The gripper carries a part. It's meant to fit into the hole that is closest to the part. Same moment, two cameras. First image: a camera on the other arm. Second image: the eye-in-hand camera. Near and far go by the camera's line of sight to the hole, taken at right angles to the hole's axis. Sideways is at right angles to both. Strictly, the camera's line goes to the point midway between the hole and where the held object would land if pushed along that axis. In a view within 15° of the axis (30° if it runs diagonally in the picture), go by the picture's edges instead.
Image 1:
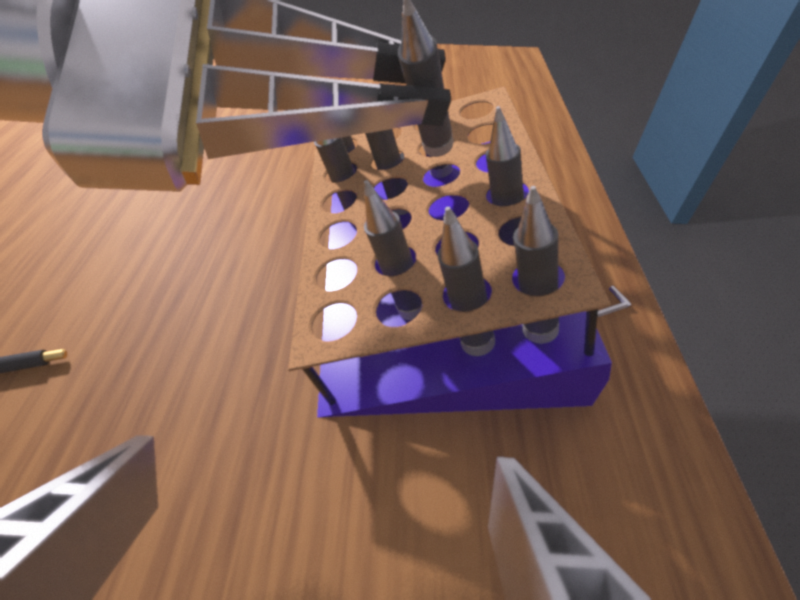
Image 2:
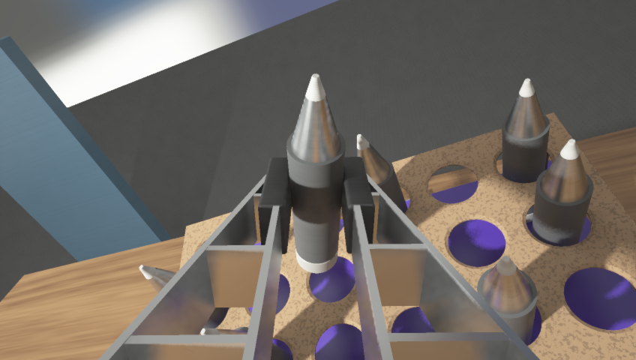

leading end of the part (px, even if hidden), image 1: (438, 145)
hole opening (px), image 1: (441, 173)
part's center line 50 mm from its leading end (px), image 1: (424, 79)
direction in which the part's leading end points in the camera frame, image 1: [0.22, 0.34, 0.92]
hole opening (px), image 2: (331, 277)
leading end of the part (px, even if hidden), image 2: (316, 255)
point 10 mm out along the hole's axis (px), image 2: (324, 268)
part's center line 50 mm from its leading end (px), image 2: (316, 182)
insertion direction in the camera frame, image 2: [0.35, 0.59, 0.73]
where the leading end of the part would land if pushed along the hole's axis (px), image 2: (331, 273)
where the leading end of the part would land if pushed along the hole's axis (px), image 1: (444, 172)

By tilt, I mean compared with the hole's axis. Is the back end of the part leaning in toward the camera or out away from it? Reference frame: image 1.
toward

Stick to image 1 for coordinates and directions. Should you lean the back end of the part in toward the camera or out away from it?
away

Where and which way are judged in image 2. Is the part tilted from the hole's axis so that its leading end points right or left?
left
